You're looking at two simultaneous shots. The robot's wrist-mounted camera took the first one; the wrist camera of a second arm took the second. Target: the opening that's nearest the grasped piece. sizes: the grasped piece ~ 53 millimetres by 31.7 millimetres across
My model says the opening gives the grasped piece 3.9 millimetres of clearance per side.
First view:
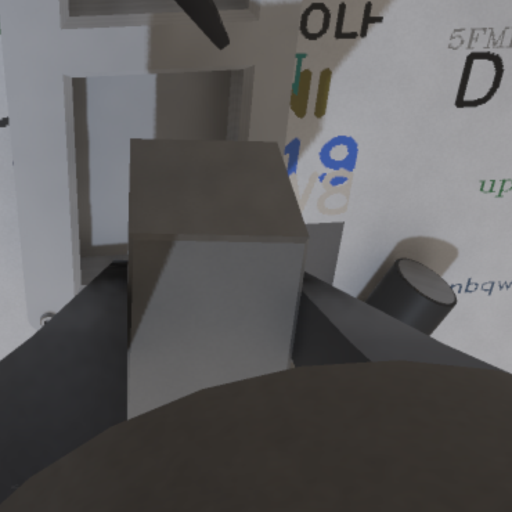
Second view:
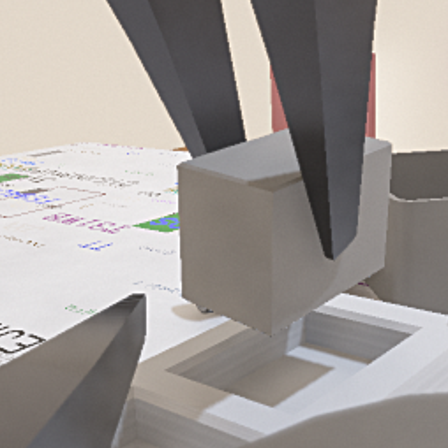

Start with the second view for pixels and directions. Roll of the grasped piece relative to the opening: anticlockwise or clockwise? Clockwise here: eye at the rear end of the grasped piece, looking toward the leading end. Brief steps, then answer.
Across its leading end, its midline runs from [247, 269] to [330, 300]
Matched to the opening, that would run from [246, 270] to [331, 299]
So it's rolled about 2° clockwise
Answer: Clockwise

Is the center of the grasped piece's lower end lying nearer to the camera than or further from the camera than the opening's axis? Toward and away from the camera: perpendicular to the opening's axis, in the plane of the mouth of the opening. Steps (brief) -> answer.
The second view: leading end at [287, 284], opening at [299, 347]
The first view: leading end at [196, 241], opening at [157, 189]
Let g be the gap along the axis, d the offset away from the second view's camera, and s the offset to the right in the second view
s ≈ -3.0 mm
In the second view it looks 18.1 mm out along the axis: 0.92 g + 0.4 d = 18.1
In the first view it looks 13.8 mm out along the axis: 0.57 g + 0.75 d + 0.34 s = 13.8
Solving: g = 16.6 mm, d = 7.2 mm
Answer: Further

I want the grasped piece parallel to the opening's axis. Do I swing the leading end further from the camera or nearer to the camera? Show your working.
If it were straight, the grasped piece would be seen about 71° from end-on
It's seen about 64° from end-on
Its rear end leans 71 - 64 = 7° nearer to the camera, so its leading end points further from the camera
Answer: Nearer

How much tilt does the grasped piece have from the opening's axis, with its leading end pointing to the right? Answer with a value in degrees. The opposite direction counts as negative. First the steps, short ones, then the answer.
Leading end at [287, 284]
30 mm back along its center line: [288, 185]
If it were straight, that would be at [283, 181]
The difference has a component of 5.0 px to the right
At about 3.65 px/mm, that's 5.0 / 3.65 = 1.4 mm
Its rear end leans asin(1.4 / 30) = 3° that way, so its leading end points to the left
Answer: -3

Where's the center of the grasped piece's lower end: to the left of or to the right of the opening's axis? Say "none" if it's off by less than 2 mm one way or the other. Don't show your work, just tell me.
Left

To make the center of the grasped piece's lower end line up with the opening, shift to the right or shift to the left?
Right

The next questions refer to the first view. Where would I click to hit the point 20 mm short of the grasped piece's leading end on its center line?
[202, 293]

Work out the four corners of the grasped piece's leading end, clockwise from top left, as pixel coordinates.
[134, 140], [272, 143], [250, 330], [129, 327]

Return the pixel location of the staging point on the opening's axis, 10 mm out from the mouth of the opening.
[163, 213]

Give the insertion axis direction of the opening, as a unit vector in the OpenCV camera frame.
[-0.12, -0.54, 0.83]

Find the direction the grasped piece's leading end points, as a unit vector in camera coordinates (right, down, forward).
[0.00, -0.48, 0.88]

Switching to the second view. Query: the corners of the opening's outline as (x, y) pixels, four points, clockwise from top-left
[174, 369], [304, 303], [413, 328], [292, 409]

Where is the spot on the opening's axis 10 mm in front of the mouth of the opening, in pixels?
[298, 314]

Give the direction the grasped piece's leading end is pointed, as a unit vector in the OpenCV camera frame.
[0.00, 0.93, 0.37]

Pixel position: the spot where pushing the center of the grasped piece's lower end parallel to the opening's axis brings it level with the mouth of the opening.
[288, 338]

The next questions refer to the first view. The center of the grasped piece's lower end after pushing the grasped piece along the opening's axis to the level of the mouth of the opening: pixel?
[184, 201]
